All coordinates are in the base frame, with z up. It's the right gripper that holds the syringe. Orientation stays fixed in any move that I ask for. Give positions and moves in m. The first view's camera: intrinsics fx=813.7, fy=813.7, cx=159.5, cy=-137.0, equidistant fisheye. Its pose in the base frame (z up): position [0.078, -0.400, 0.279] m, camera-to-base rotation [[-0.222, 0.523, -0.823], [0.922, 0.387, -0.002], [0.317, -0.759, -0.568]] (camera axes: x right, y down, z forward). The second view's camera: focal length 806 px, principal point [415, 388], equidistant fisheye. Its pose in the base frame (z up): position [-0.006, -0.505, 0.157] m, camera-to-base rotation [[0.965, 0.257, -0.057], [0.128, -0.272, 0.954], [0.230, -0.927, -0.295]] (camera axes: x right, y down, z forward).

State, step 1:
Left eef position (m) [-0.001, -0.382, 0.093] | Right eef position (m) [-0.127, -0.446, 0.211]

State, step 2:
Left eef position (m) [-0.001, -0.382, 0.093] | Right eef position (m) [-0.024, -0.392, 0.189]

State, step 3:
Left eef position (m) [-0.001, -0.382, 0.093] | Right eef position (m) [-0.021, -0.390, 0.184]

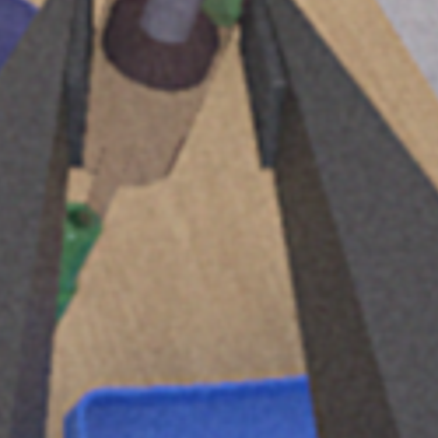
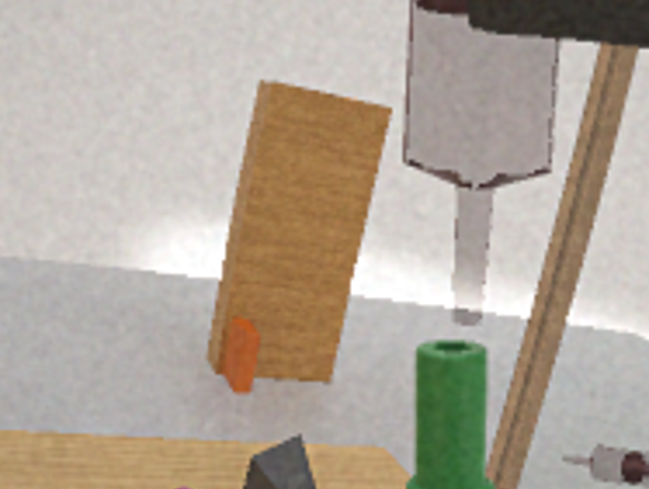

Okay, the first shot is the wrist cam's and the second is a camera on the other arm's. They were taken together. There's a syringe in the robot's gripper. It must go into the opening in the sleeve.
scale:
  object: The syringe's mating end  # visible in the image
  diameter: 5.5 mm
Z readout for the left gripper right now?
0.093 m

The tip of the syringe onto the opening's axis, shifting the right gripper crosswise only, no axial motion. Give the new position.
[-0.023, -0.392, 0.184]

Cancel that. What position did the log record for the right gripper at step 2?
[-0.024, -0.392, 0.189]
